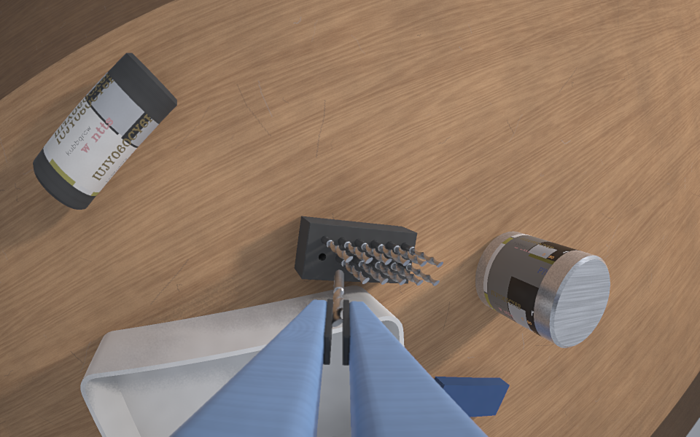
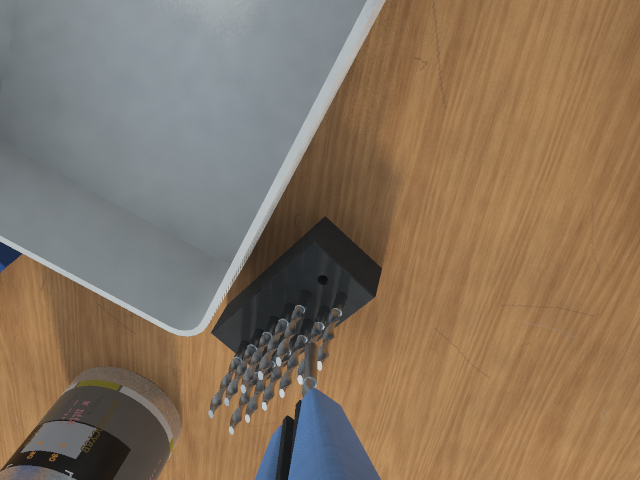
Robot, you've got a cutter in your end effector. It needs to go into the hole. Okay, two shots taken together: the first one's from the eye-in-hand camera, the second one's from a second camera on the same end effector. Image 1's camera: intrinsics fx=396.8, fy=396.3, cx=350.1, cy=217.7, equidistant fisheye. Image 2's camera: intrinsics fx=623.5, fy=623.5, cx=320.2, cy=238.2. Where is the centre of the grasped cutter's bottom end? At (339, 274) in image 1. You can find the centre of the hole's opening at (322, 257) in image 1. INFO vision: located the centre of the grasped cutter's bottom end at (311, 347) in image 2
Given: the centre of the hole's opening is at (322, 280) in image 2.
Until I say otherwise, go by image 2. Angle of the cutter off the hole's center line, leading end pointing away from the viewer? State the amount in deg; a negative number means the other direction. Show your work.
Leading end at (311, 347)
20 mm back along its center line: (310, 377)
If it were straight, that would be at (296, 391)
The difference has a component of 15.2 px toward the viewer
At about 2.57 px/mm, that's 15.2 / 2.57 = 5.9 mm
Its rear end leans asin(5.9 / 20) = 17° that way, so its leading end points away from the viewer
Answer: 17

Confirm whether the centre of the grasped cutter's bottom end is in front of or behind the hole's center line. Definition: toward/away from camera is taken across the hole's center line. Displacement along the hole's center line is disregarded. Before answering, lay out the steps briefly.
Image 2: leading end at (311, 347), hole at (322, 280)
Image 1: leading end at (339, 274), hole at (322, 257)
Let g be the gap along the axis, d the offset away from image 2's camera, and s the offset to the right in image 2
s ≈ 4.3 mm
In image 2 it looks 21.2 mm out along the axis: 0.57 g + 0.82 d - 0.01 s = 21.2
In image 1 it looks 0.2 mm across the axis (down is positive): -0.9 d - 0.44 s = 0.2
Solving: g = 40.6 mm, d = -2.3 mm
Answer: in front

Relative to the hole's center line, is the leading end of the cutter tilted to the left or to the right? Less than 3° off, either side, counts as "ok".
left

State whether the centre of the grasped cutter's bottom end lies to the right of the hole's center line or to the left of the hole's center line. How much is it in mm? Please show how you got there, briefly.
Leading end at (311, 347), hole at (322, 280)
Gap along the axis ≈ 40.7 mm
Pushed straight in, it lands at (335, 279)
Its miss has a component of 11.6 px to the right
Scale that way ≈ 2.68 px/mm
Offset = 11.6 / 2.68 = 4.3 mm
Answer: right, 4.3 mm
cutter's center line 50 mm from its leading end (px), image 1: (337, 319)
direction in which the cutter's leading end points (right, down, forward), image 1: [-0.02, -0.16, 0.99]
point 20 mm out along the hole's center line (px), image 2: (311, 310)
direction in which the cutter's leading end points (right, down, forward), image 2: [0.01, -0.25, 0.97]
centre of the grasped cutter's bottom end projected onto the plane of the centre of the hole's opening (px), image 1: (315, 251)
